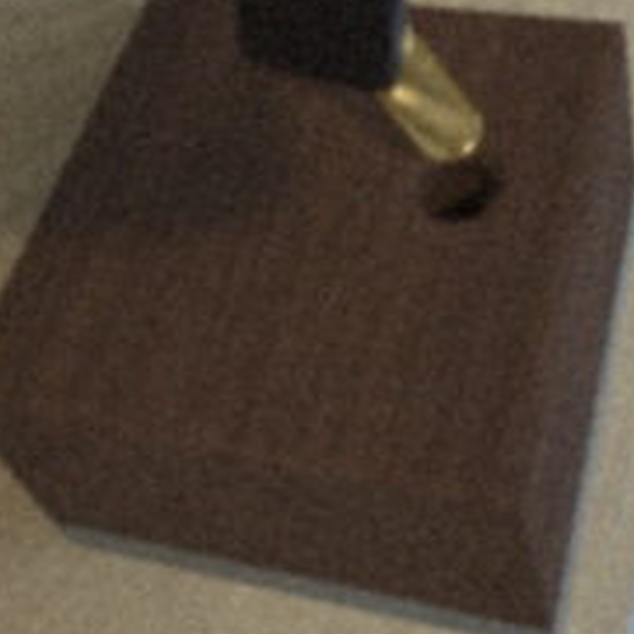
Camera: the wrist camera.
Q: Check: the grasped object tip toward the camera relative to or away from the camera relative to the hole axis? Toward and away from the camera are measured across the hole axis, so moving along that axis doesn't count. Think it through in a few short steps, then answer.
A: Tip at [452, 134], hole at [454, 182]
Gap along the axis ≈ 10.1 mm
Pushed straight in, it lands at [468, 198]
Its miss has a component of 19.1 px toward the camera
Scale that way ≈ 8.7 px/mm
Offset = 19.1 / 8.7 = 2.2 mm
Answer: Toward
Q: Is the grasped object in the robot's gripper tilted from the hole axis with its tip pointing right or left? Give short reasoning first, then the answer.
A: Tip at [452, 134]
10 mm back along its center line: [400, 71]
If it were straight, that would be at [435, 62]
The difference has a component of 36.6 px left
At about 11.92 px/mm, that's 36.6 / 11.92 = 3.1 mm
Its tail end leans asin(3.1 / 10) = 18° that way, so its tip points right
Answer: Right
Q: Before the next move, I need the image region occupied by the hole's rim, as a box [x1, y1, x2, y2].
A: [415, 150, 493, 215]
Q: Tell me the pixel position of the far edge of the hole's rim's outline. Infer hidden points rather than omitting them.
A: [446, 151]
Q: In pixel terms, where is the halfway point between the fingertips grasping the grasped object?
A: [341, 15]
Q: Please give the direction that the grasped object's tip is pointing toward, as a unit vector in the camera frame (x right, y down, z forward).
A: [0.47, 0.59, 0.65]
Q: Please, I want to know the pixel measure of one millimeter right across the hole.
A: 10.5
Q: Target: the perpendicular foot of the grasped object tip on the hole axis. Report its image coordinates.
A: [438, 117]
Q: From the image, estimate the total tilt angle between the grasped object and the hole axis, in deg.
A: 18 degrees
